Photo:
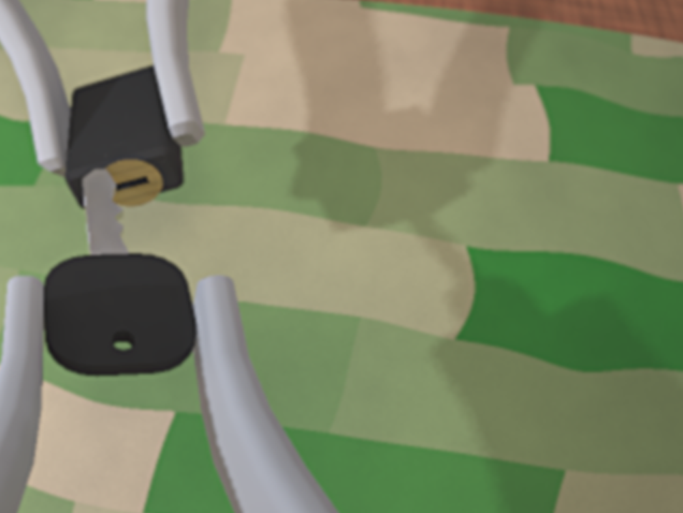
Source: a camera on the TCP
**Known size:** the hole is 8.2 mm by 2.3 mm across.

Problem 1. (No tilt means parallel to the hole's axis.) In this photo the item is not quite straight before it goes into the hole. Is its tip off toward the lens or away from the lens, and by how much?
Away from the lens, 5°
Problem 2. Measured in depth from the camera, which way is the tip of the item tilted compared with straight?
Away from the camera
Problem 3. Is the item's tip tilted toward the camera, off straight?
No.
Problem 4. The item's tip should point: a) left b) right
b
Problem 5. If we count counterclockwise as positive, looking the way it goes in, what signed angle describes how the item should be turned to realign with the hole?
23°
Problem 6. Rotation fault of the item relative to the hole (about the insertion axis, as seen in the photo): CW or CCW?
CW
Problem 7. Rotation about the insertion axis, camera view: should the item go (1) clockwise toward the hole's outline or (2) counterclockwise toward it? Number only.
2
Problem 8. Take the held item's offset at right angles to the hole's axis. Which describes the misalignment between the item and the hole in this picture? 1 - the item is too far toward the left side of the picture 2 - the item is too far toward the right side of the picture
1
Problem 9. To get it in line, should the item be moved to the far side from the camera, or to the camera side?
To the far side from the camera, 3.3 mm.
